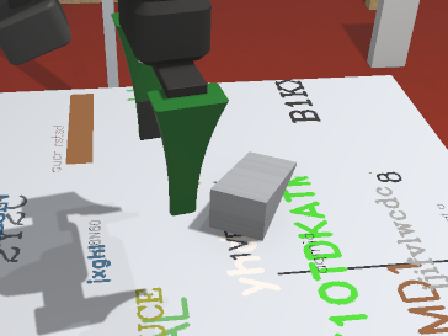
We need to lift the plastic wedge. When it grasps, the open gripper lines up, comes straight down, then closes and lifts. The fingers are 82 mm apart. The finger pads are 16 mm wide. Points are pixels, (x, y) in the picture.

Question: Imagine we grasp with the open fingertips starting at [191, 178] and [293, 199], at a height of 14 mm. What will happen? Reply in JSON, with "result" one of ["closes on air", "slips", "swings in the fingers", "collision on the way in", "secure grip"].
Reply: {"result": "secure grip"}
